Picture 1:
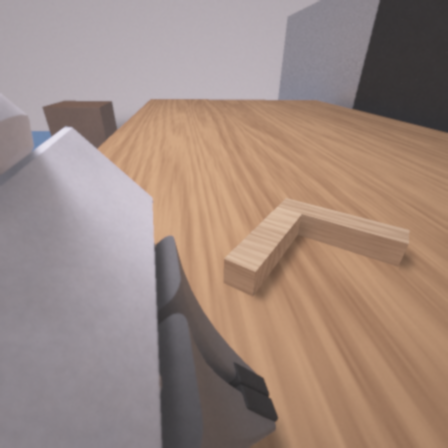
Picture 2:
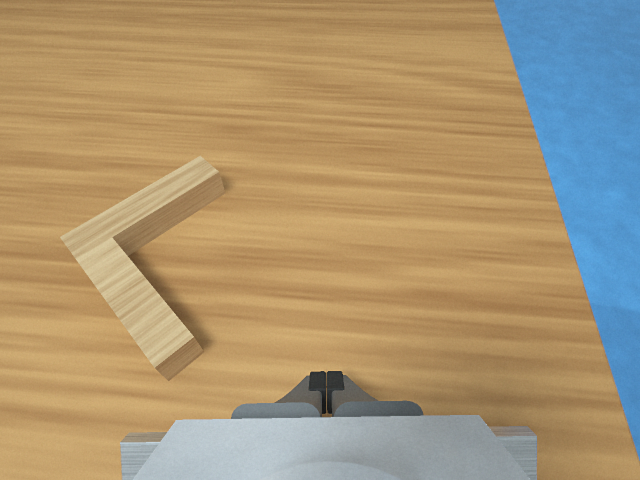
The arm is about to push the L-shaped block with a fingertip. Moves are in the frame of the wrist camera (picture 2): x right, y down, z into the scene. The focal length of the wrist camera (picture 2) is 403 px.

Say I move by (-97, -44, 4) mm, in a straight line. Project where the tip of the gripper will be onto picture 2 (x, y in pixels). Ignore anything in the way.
(97, 275)

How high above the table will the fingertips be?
38 mm

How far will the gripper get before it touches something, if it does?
All the way
